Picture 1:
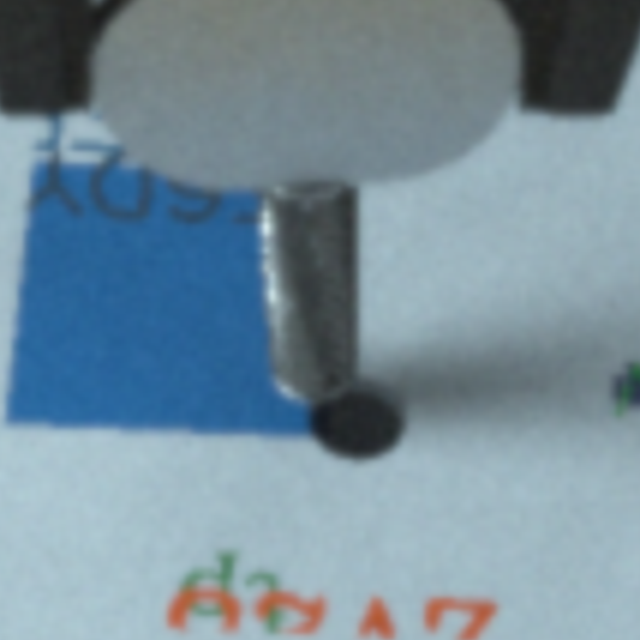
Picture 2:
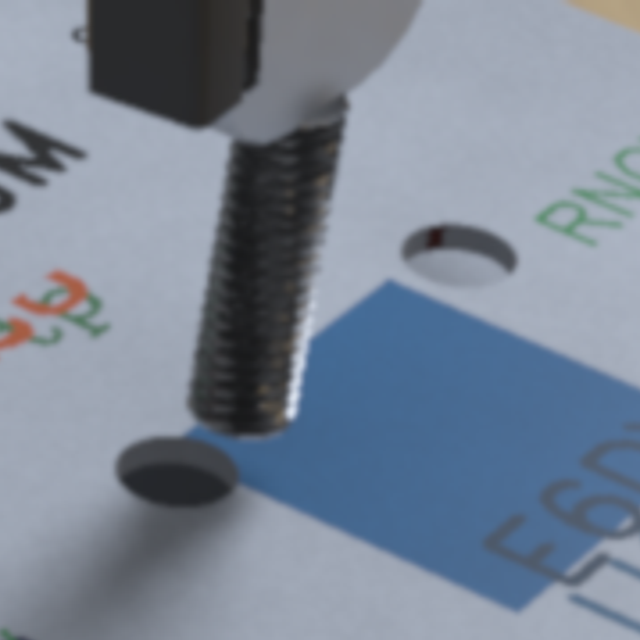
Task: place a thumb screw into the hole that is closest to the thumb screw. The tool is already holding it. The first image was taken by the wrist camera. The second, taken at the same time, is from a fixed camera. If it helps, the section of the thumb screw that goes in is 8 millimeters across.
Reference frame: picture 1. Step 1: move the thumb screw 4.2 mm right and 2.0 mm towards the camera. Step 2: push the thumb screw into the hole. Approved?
Not yet. Tilt the thumb screw's tail end 4.6 deg right, pivoting on its leading end. Then make that move, and guide it straight in.
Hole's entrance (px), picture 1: (357, 418)
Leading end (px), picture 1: (315, 368)
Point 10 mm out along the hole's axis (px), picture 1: (366, 349)
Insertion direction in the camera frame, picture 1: [0.00, 0.44, 0.90]
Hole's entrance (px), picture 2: (176, 471)
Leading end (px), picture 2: (239, 413)
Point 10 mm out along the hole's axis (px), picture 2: (187, 355)
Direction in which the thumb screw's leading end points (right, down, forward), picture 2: [-0.12, 0.77, 0.62]
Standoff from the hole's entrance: 4.0 mm
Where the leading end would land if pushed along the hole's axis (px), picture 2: (234, 458)
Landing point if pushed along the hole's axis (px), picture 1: (312, 395)
